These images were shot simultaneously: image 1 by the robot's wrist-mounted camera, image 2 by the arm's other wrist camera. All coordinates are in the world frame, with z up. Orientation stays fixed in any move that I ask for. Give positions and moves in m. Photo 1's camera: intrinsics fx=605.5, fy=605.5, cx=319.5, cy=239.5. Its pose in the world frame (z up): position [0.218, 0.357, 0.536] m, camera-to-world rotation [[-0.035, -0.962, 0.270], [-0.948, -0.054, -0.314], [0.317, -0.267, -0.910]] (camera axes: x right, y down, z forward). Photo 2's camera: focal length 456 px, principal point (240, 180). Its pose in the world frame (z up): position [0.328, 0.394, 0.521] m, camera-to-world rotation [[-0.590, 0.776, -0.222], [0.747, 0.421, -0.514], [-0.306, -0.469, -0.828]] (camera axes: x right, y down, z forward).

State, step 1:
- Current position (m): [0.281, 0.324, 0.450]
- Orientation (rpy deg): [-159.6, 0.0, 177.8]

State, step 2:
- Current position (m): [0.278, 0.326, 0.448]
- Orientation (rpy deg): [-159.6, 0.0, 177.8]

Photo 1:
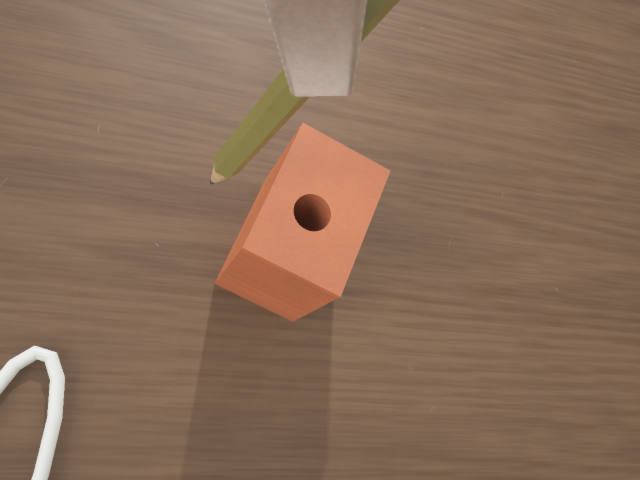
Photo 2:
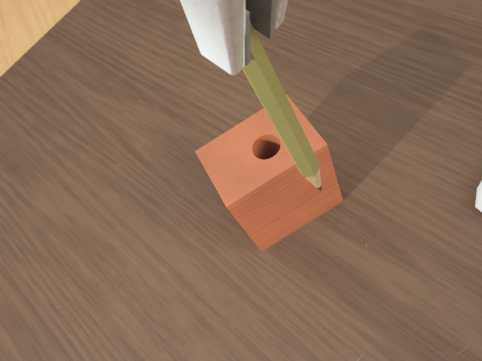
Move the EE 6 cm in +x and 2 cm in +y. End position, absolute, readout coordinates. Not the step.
[0.338, 0.346, 0.448]

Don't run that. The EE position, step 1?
[0.281, 0.324, 0.450]

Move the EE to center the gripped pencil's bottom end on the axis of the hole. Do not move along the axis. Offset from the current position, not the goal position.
[-0.006, -0.029, 0.000]
